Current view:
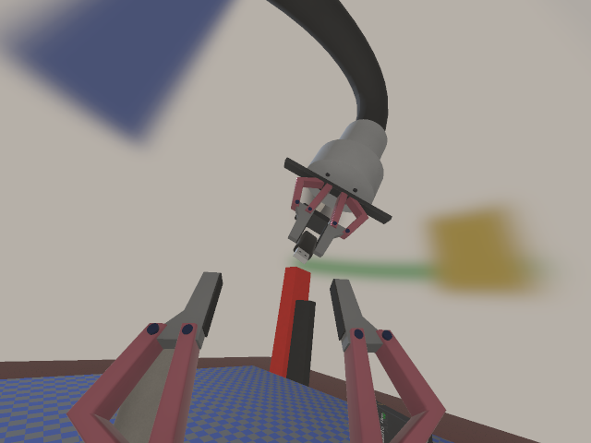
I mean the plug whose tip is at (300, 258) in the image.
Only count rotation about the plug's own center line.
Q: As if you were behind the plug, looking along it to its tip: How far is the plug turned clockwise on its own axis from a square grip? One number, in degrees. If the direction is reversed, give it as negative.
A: -6
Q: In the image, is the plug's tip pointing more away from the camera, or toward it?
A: toward
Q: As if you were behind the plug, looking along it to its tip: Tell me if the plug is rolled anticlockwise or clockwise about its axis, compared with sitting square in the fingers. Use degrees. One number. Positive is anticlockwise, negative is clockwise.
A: 6
